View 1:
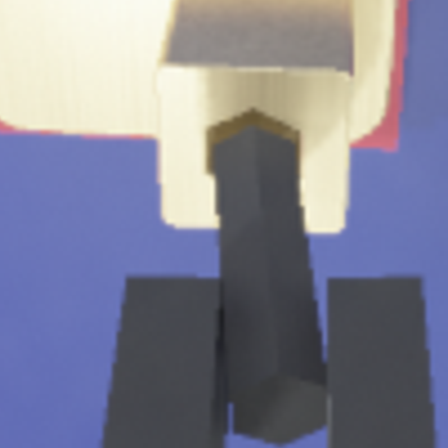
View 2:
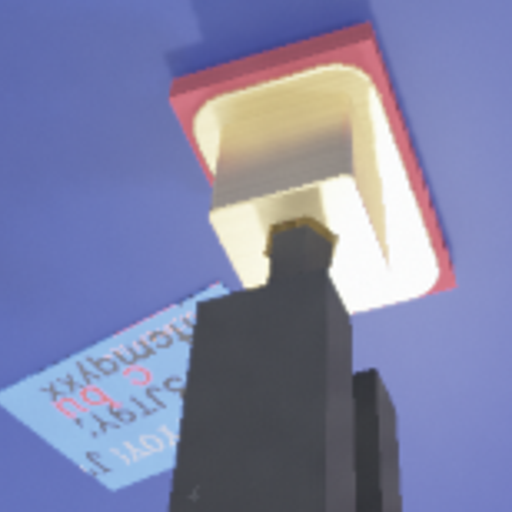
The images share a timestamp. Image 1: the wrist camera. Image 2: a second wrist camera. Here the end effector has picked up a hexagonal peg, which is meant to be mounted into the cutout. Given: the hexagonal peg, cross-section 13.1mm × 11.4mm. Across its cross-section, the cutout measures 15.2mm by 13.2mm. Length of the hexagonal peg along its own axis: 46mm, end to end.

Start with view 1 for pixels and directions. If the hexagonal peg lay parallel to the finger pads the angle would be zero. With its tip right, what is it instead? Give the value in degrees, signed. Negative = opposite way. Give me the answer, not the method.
-6
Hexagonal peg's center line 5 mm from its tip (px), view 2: [299, 267]
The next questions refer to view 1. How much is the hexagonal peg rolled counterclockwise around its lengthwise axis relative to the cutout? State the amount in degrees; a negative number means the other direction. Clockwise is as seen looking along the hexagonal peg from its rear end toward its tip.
2
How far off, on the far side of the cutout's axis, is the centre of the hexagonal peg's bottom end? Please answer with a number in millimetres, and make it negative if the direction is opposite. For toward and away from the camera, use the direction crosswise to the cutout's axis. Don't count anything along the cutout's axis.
0
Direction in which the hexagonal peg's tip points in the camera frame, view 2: [0.02, -0.47, 0.88]
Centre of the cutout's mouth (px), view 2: [301, 246]
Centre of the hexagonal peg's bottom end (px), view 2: [300, 252]
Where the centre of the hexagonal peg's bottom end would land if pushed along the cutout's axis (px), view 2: [300, 245]
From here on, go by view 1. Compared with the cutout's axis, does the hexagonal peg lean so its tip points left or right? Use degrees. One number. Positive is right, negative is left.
-8
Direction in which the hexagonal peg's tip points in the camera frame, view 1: [-0.11, -0.56, 0.82]
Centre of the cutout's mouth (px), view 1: [253, 153]
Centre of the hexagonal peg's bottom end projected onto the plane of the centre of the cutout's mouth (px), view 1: [254, 153]
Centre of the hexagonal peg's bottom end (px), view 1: [253, 162]
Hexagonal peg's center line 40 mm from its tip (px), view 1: [276, 375]
